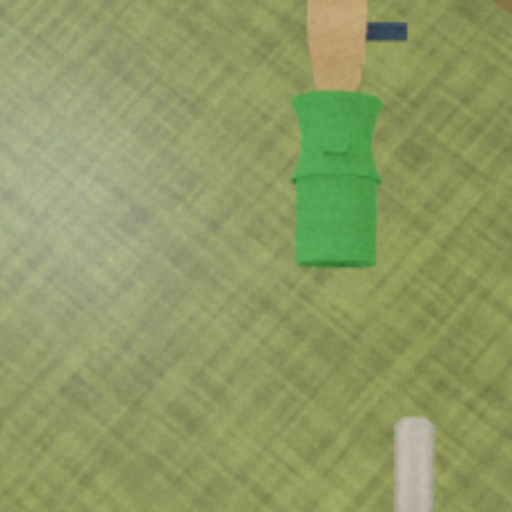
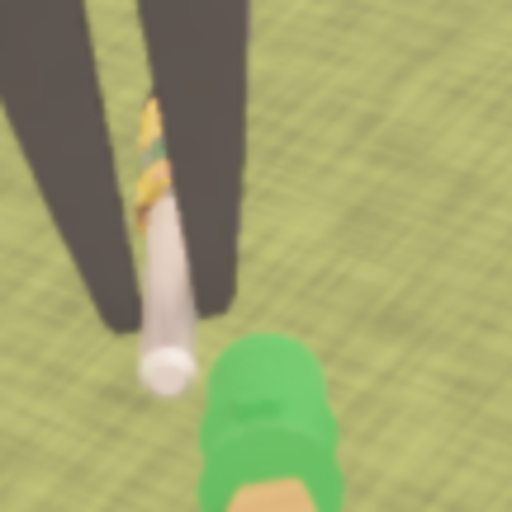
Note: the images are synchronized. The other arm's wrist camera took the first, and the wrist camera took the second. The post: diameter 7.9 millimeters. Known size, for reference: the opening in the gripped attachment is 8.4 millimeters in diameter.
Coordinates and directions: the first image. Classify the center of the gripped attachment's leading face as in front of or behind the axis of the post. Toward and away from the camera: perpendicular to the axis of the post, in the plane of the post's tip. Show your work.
The first image: leading end at x=335, y=265, post at x=414, y=418
The second image: leading end at x=266, y=386, post at x=167, y=379
Let g be the gap along the axis, d the offset away from the first image's camera, and s the offset to the right in the first image
s ≈ -14.3 mm
In the first image it looks 26.9 mm out along the axis: 1.0 g + 0.07 d = 26.9
In the second image it looks 0.5 mm out along the axis: 0.41 g + 0.88 d + 0.22 s = 0.5
Solving: g = 27.5 mm, d = -8.7 mm
So: in front
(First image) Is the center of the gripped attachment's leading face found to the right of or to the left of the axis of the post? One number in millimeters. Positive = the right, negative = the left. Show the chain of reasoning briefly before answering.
Leading end at x=335, y=265, post at x=414, y=418
Gap along the axis ≈ 27.6 mm
Pushed straight on, it lands at x=336, y=421
Its miss has a component of 77.6 px to the left
Scale that way ≈ 5.42 px/mm
Offset = 77.6 / 5.42 = 14.3 mm
So: -14.3
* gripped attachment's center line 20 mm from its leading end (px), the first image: x=336, y=147
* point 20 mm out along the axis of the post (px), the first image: x=414, y=311
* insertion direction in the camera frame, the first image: [0.00, 0.99, 0.12]
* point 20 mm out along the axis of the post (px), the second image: x=165, y=444
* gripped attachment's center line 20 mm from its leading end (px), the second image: x=269, y=461
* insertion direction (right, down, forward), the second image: [0.01, -0.50, 0.87]
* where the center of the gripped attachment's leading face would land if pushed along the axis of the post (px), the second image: x=259, y=299
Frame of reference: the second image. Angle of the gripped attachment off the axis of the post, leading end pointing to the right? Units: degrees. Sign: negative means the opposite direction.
1
